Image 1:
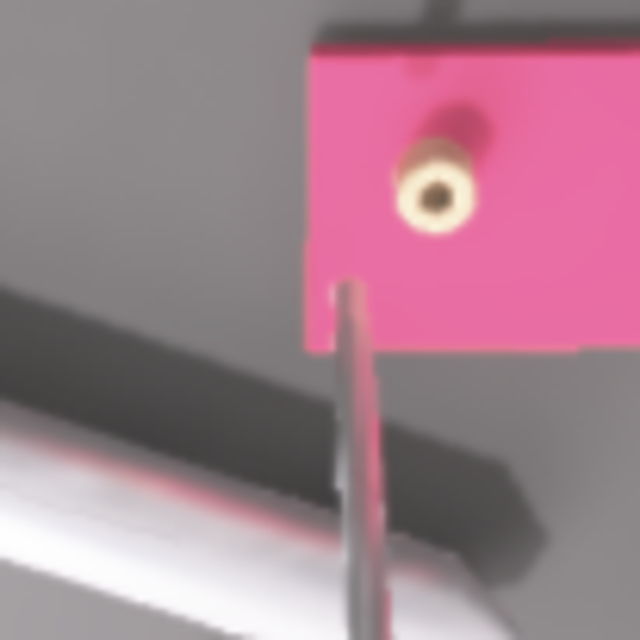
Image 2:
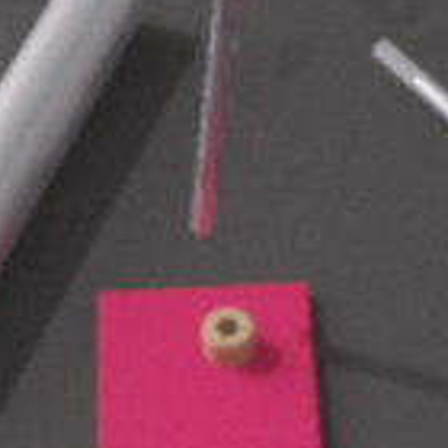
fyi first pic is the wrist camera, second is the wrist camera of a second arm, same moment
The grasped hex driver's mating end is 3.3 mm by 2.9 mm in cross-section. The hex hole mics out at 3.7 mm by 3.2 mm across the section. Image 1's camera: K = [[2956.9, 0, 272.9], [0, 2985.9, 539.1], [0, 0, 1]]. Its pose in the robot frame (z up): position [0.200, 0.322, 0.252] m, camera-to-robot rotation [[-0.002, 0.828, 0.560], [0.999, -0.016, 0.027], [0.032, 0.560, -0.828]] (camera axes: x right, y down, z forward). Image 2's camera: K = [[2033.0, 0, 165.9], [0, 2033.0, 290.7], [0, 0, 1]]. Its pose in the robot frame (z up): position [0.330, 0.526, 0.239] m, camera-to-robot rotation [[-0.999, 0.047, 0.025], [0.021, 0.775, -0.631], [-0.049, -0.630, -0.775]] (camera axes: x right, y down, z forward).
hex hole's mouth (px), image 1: [437, 198]
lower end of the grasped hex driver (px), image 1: [349, 291]
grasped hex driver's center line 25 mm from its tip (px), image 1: [356, 410]
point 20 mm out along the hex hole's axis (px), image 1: [455, 305]
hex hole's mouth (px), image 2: [228, 326]
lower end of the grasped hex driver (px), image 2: [202, 228]
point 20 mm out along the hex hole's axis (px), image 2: [224, 236]
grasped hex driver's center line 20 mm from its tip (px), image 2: [213, 128]
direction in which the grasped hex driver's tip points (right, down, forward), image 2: [-0.06, 0.66, 0.75]
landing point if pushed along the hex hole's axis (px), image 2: [205, 280]
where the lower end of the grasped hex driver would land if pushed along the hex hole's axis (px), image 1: [343, 229]
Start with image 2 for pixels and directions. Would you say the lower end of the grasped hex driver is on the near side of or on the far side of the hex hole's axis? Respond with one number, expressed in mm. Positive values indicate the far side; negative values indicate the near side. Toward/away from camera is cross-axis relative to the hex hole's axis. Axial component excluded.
8.8
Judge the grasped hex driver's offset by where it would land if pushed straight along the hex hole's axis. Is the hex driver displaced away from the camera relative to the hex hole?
Yes
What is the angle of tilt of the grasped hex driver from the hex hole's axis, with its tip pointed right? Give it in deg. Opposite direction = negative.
-7
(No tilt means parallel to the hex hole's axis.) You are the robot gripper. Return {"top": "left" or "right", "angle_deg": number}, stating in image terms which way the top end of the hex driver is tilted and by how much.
{"top": "right", "angle_deg": 7}
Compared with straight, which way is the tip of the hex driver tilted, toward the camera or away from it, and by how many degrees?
Toward the camera, 2°
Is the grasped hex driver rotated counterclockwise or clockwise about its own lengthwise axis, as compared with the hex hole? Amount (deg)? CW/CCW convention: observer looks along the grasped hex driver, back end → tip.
Unclear from this view: somewhere between 32 degrees clockwise and 8 degrees counterclockwise. A closer look or another angle would help.
